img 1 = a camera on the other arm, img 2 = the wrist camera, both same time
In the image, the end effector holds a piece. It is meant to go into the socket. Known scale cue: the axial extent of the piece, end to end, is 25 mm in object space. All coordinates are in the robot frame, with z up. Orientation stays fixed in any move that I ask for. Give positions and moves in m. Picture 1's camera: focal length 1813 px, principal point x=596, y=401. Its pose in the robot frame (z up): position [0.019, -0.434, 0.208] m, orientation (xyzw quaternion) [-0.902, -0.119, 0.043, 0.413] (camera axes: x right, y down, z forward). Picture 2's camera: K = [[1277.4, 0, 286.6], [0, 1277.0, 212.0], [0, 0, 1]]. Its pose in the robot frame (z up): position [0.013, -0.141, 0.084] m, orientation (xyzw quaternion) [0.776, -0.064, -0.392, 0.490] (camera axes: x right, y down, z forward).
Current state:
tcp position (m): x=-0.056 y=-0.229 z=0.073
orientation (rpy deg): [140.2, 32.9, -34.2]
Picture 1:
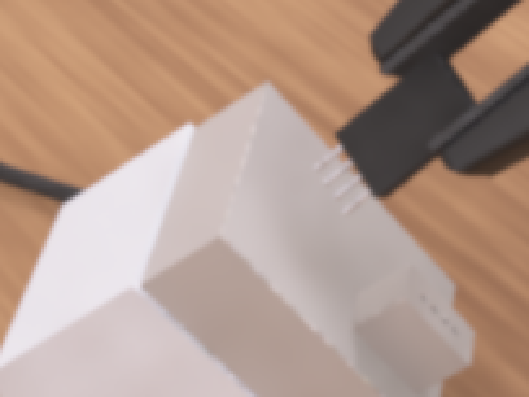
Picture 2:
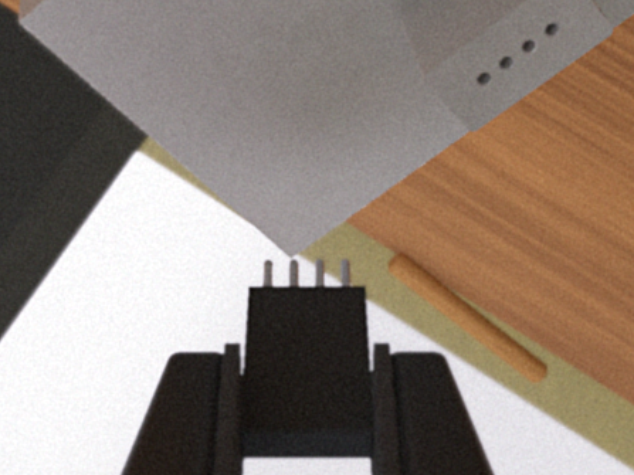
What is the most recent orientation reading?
[140.2, 32.9, -34.2]
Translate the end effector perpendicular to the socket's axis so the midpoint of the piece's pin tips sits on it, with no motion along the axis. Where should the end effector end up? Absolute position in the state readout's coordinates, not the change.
x=-0.040 y=-0.222 z=0.050
